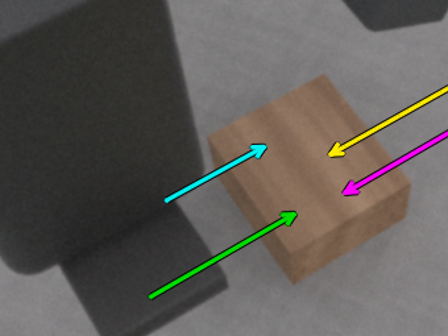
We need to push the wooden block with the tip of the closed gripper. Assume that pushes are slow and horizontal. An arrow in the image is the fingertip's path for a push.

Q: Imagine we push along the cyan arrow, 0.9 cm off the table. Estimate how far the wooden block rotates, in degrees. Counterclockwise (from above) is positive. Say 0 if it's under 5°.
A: -17
